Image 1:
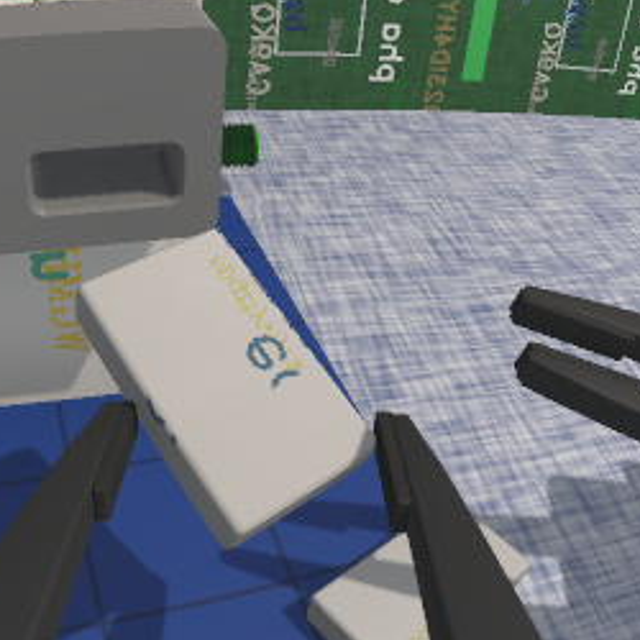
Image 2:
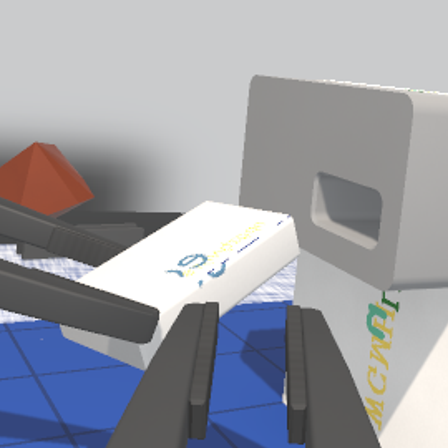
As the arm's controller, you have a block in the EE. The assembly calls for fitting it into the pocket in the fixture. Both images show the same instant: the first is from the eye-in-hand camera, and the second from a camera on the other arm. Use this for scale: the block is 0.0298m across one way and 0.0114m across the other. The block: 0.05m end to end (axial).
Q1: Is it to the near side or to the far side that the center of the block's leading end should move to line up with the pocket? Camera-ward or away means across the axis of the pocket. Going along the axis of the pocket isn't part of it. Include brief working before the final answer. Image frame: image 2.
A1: Image 2: leading end at (251, 226), pocket at (343, 208)
Image 1: leading end at (146, 270), pocket at (106, 179)
Let g be the gap along the axis, d the offset away from image 2's camera, and s the offset downward in image 2
s ≈ 4.7 mm
In image 2 it looks 22.8 mm out along the axis: 0.84 g + 0.54 d - 0.01 s = 22.8
In image 1 it looks 3.8 mm across the axis (right is positive): -1.0 d + 0.09 s = 3.8
Solving: g = 29.4 mm, d = -3.4 mm
Final answer: far side
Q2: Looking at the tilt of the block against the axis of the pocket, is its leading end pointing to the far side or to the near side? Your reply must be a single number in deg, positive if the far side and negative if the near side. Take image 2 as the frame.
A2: 19
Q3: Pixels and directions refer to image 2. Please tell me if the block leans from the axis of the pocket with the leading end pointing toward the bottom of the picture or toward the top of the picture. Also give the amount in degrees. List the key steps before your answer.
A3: Leading end at (251, 226)
30 mm back along its center line: (165, 285)
If it were straight, that would be at (136, 227)
The difference has a component of 56.5 px toward the bottom of the picture
At about 4.41 px/mm, that's 56.5 / 4.41 = 12.8 mm
Its tail end leans asin(12.8 / 30) = 25° that way, so its leading end points toward the top of the picture
Final answer: up, 25°
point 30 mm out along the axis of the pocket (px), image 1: (122, 257)
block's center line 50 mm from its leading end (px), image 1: (305, 498)
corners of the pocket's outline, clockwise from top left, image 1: (28, 157), (181, 145), (180, 201), (34, 213)
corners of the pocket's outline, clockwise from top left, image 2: (316, 173), (381, 195), (375, 248), (311, 219)
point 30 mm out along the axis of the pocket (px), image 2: (243, 207)
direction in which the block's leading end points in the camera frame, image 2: [0.65, -0.38, 0.66]
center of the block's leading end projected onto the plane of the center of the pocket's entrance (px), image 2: (351, 225)
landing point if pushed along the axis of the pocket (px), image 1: (127, 193)
